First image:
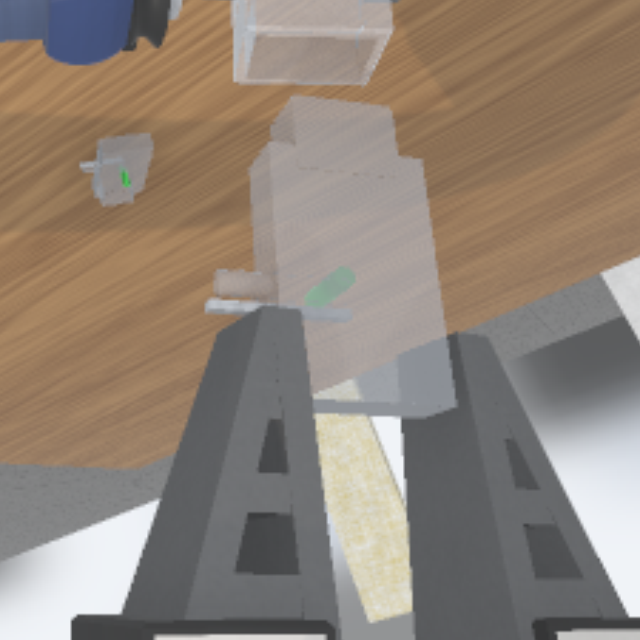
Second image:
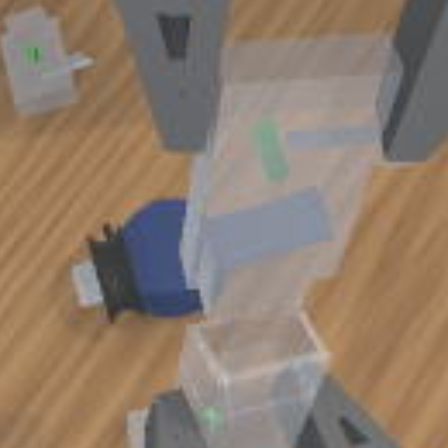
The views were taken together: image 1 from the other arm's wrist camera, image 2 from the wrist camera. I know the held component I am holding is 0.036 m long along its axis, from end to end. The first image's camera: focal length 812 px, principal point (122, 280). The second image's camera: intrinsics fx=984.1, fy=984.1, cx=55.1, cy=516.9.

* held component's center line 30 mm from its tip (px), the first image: (352, 352)
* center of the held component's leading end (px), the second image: (247, 301)
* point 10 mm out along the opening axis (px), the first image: (314, 129)
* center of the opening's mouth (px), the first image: (309, 59)
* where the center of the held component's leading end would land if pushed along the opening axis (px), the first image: (326, 68)
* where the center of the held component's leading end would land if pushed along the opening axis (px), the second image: (238, 334)
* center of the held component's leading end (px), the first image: (329, 115)
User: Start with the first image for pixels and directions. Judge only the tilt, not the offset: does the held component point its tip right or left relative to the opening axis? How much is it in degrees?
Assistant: left, 1 degree
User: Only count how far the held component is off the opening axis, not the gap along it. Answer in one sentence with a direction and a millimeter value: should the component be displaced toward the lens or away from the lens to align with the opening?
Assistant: It should be displaced 2 mm toward the lens.
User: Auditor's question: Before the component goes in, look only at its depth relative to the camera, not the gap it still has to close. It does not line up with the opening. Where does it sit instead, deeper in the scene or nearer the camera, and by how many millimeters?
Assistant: Deeper in the scene, 2 mm
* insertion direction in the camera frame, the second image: [-0.02, 0.51, 0.86]
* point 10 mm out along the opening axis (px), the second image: (274, 289)
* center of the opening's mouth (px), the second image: (258, 339)
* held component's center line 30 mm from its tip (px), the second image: (294, 109)
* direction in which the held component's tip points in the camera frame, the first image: [0.01, -0.93, 0.36]
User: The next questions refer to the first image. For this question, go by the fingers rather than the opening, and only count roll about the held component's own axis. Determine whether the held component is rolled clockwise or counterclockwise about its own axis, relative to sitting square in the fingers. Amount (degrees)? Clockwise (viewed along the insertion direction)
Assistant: counterclockwise, 10 degrees
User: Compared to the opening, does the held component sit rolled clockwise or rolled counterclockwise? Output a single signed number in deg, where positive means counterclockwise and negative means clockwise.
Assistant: -12
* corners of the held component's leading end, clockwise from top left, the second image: (199, 286), (285, 279), (296, 315), (208, 323)
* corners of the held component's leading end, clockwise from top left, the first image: (293, 94), (388, 106), (362, 134), (273, 123)
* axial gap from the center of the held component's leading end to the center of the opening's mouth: 7 mm
